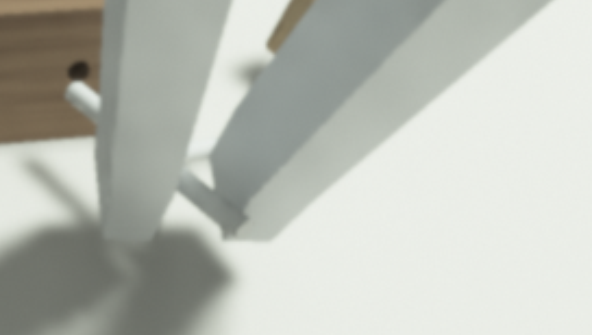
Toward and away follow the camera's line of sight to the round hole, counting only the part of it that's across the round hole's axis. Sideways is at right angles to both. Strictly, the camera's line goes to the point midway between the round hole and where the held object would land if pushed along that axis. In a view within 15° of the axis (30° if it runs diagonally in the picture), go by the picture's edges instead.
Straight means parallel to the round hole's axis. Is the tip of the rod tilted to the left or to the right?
The tip is tilted to the left.

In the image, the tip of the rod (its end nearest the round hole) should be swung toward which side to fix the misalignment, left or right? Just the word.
right

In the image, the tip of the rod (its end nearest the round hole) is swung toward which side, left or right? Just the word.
left

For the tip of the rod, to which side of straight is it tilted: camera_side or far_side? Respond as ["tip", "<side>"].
["tip", "camera_side"]

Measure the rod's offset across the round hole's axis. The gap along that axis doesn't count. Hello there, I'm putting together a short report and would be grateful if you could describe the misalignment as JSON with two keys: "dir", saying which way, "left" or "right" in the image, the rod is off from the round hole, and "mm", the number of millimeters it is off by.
{"dir": "left", "mm": 2.9}
